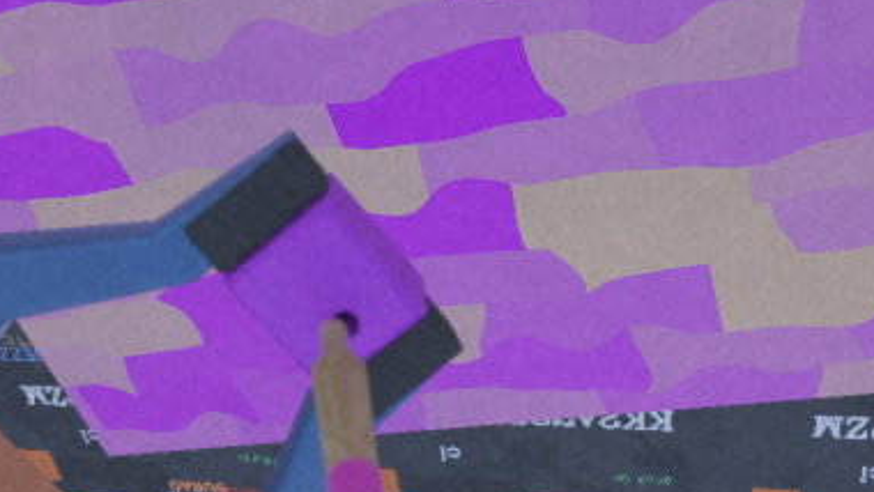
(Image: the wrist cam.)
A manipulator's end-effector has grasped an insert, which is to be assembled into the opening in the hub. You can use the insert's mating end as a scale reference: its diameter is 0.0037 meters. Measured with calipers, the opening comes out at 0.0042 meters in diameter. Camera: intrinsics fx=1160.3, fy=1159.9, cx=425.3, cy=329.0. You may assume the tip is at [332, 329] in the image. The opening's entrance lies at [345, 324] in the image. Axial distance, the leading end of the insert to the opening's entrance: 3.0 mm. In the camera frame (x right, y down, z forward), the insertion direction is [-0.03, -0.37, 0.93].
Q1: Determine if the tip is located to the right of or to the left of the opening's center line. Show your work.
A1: Tip at [332, 329], opening at [345, 324]
Gap along the axis ≈ 3.0 mm
Pushed straight in, it lands at [333, 321]
Its miss has a component of 11.7 px left
Scale that way ≈ 7.27 px/mm
Offset = 11.7 / 7.27 = 1.6 mm
=> left

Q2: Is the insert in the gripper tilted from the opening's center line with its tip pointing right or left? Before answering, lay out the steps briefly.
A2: Tip at [332, 329]
30 mm back along its center line: [352, 470]
If it were straight, that would be at [320, 428]
The difference has a component of 36.8 px right
At about 8.89 px/mm, that's 36.8 / 8.89 = 4.1 mm
Its back end leans asin(4.1 / 30) = 8° that way, so its tip points left
=> left

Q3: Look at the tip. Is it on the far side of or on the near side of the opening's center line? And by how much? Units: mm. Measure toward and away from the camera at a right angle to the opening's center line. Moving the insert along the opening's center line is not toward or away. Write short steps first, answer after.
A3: Tip at [332, 329], opening at [345, 324]
Gap along the axis ≈ 3.0 mm
Pushed straight in, it lands at [333, 321]
Its miss has a component of 1.6 px to the near side
Scale that way ≈ 6.75 px/mm
Offset = 1.6 / 6.75 = 0.2 mm
=> near side, 0.2 mm

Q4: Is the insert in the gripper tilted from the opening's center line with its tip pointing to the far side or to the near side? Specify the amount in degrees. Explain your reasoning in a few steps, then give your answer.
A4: Tip at [332, 329]
30 mm back along its center line: [352, 470]
If it were straight, that would be at [320, 428]
The difference has a component of 41.5 px to the far side
At about 7.92 px/mm, that's 41.5 / 7.92 = 5.2 mm
Its back end leans asin(5.2 / 30) = 10° that way, so its tip points to the near side
=> near side, 10°

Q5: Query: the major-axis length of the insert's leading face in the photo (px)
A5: 27 px

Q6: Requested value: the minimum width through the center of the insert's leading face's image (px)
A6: 23 px

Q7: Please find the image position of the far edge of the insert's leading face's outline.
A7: [331, 341]

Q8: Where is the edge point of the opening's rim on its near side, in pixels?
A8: [346, 310]

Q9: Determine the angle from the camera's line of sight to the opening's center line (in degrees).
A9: 21°

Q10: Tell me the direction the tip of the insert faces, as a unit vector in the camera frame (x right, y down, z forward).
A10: [-0.14, -0.53, 0.83]

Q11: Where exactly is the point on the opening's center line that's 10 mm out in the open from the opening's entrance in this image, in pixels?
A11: [342, 352]
